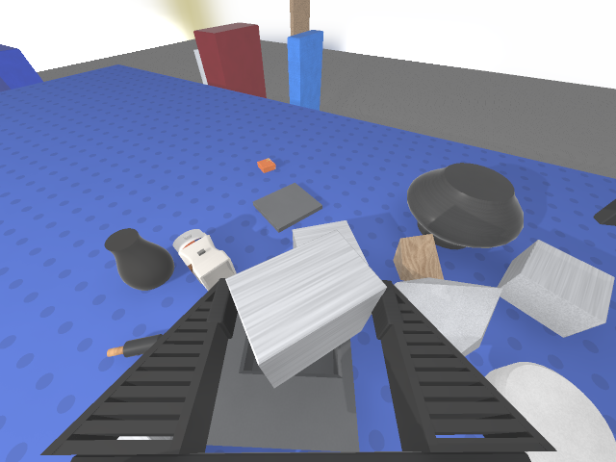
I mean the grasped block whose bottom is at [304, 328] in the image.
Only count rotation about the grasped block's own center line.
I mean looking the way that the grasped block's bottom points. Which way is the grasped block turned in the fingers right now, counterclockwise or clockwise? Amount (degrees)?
Counterclockwise, 30 degrees

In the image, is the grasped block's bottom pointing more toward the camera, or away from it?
Away

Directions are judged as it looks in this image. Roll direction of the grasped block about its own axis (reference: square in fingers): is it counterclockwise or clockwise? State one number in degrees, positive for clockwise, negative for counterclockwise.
-30
